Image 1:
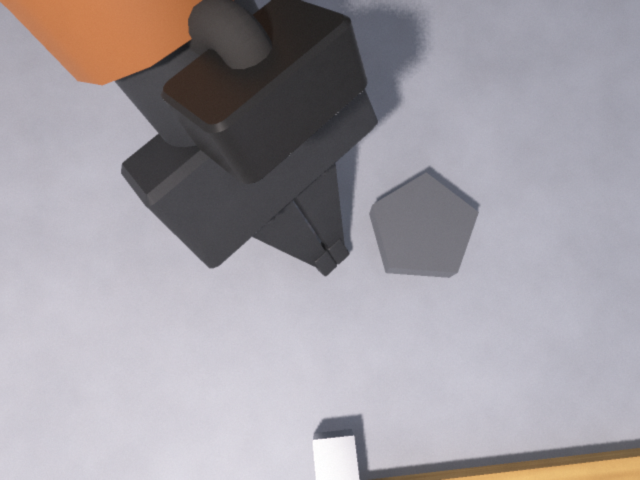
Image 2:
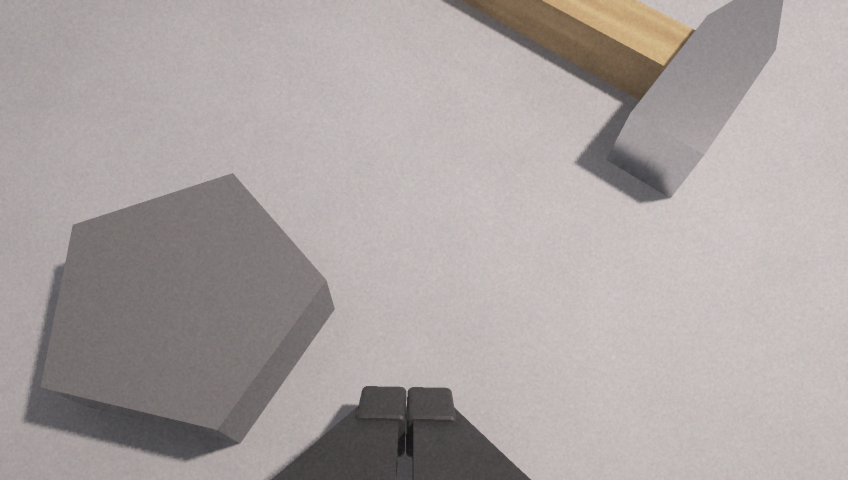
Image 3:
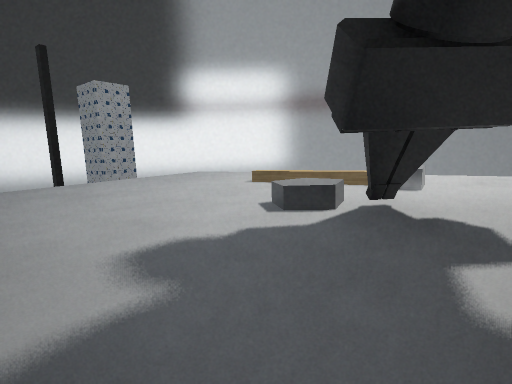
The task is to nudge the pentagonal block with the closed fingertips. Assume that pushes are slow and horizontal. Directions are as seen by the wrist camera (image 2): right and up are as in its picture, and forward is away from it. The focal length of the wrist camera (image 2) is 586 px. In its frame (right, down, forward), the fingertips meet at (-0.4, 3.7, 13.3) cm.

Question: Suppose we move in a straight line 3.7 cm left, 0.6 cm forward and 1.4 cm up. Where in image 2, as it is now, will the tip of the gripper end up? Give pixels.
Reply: (249, 337)

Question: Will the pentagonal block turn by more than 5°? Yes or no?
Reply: No

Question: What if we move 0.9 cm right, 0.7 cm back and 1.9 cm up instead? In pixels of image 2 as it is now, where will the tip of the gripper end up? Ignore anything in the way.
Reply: (446, 324)

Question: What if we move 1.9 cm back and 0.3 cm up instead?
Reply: (403, 418)
